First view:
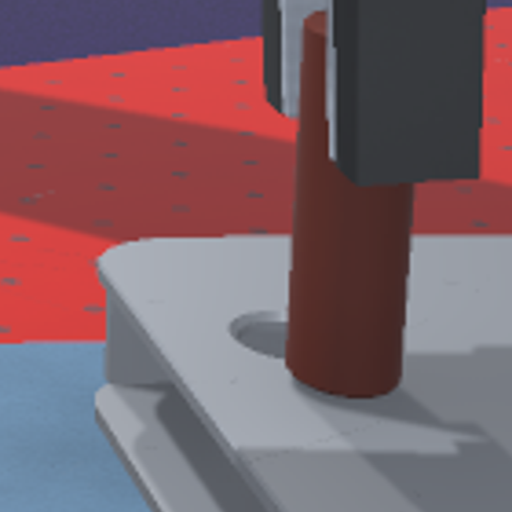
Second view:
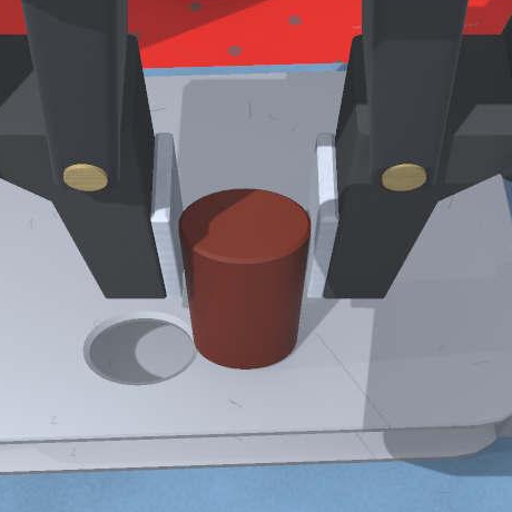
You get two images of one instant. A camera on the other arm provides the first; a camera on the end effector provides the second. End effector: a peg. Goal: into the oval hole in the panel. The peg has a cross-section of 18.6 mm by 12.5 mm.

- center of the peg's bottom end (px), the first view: x=342, y=374
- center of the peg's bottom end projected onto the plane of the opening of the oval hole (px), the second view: x=245, y=341
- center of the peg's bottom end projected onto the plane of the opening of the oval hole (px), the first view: x=342, y=384
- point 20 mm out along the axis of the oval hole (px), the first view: x=301, y=166
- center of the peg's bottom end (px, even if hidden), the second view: x=245, y=338
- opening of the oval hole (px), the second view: x=140, y=347
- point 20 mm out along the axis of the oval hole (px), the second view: x=126, y=295
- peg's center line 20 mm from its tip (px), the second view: x=245, y=285

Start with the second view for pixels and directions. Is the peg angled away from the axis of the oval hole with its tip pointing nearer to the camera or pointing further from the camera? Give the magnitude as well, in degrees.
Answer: 0°
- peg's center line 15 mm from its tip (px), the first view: x=350, y=241

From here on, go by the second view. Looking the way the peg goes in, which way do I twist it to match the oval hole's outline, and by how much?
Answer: Counterclockwise, 2°

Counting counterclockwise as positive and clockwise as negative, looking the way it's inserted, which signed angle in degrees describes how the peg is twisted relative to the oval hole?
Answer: -2°
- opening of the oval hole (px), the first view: x=292, y=335

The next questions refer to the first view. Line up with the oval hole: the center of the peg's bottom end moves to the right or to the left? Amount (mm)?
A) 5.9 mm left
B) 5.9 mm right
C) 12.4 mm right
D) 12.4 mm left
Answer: A
